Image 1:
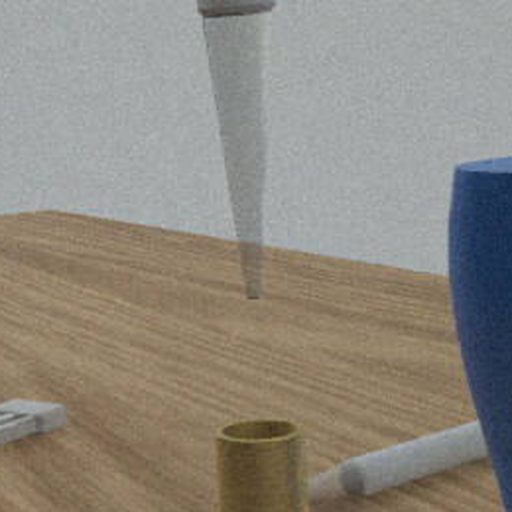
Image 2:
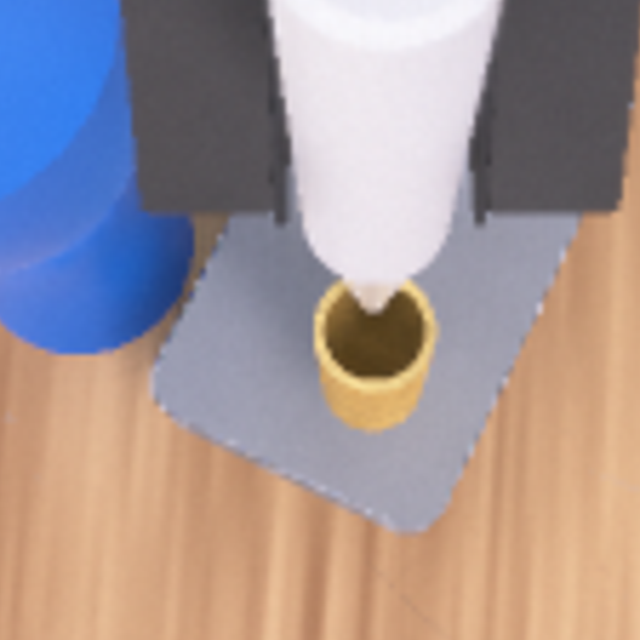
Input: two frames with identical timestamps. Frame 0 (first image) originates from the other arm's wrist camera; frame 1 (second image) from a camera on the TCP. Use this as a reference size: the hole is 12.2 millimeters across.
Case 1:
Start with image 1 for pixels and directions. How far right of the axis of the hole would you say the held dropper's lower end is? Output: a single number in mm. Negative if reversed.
0
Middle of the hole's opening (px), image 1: (259, 429)
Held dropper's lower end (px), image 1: (253, 298)
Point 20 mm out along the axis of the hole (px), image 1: (252, 309)
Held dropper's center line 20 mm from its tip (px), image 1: (246, 173)
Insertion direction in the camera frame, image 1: [0.08, 0.98, 0.19]
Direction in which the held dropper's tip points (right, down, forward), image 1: [0.08, 0.98, 0.19]
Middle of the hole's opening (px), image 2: (374, 330)
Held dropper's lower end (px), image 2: (372, 302)
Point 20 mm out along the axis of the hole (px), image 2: (376, 303)
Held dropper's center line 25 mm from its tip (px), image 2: (374, 258)
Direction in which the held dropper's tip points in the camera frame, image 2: [0.00, 0.24, 0.97]
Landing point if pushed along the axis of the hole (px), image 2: (371, 332)
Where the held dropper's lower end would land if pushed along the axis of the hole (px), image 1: (260, 429)
